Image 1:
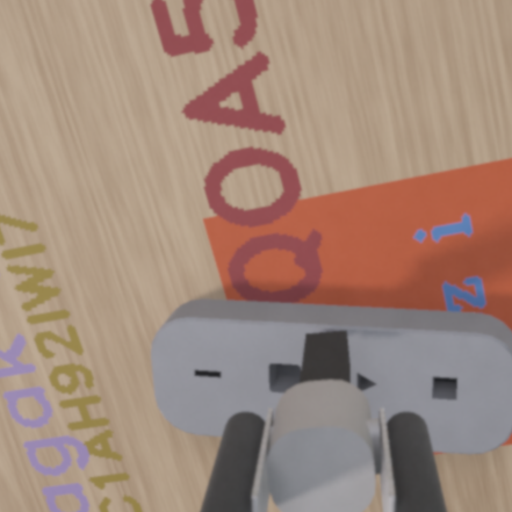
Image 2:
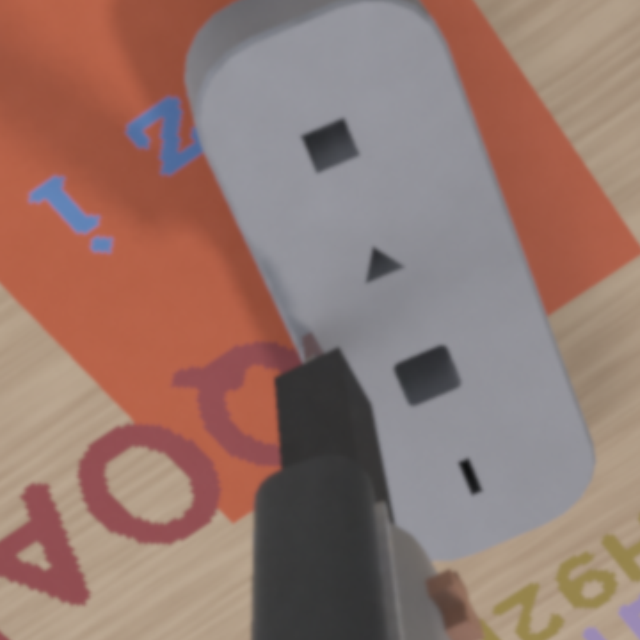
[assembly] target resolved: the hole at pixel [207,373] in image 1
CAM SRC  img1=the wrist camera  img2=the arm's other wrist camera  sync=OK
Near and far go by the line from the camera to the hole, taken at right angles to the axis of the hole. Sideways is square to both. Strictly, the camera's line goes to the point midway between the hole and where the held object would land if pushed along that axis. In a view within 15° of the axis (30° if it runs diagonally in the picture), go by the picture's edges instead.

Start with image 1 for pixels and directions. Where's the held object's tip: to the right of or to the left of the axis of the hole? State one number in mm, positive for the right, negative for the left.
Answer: 19.9
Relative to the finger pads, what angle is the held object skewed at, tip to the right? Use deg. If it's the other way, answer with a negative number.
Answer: 1
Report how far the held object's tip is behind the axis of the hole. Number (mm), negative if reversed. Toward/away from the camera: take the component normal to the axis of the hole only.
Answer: -21.8
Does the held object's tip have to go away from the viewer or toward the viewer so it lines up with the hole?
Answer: away
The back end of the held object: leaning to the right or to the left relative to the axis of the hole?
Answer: right
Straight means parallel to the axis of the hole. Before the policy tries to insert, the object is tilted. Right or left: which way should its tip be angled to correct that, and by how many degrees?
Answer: Right, 5 degrees
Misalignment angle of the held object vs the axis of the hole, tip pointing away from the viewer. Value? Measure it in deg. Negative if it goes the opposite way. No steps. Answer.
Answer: 7
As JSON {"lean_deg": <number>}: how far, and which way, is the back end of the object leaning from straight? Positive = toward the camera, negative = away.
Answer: {"lean_deg": 7}
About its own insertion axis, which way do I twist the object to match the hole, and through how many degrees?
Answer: Clockwise, through 6 degrees.
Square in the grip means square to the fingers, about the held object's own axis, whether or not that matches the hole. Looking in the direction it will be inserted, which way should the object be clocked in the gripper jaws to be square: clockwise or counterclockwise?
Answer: Clockwise
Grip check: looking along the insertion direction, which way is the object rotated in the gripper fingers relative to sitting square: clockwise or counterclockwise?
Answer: Counterclockwise
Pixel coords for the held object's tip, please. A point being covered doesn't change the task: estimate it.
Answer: (329, 336)
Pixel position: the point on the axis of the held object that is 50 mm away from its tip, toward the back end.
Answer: (323, 442)
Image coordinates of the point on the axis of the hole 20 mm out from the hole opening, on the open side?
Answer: (181, 417)
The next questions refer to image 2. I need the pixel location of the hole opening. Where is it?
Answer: (470, 476)
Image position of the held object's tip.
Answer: (317, 352)
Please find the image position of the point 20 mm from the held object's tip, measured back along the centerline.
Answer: (331, 449)
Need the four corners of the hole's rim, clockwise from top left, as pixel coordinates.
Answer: (457, 462), (469, 457), (483, 491), (471, 495)
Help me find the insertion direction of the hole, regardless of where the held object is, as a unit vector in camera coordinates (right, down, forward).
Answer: [-0.16, -0.38, 0.91]
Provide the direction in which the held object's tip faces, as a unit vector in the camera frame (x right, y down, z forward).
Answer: [-0.05, -0.30, 0.95]
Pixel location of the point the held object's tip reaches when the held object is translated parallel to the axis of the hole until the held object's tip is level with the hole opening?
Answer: (316, 349)
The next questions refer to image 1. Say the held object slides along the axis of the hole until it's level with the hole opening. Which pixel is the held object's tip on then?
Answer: (329, 335)
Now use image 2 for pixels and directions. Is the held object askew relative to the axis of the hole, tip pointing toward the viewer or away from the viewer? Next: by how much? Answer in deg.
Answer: away, 7 degrees
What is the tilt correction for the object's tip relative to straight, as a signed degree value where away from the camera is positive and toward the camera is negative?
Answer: -7°
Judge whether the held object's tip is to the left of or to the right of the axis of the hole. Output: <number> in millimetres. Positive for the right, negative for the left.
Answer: -12.2
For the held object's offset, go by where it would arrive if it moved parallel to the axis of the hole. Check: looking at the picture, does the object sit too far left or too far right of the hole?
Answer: Too far left
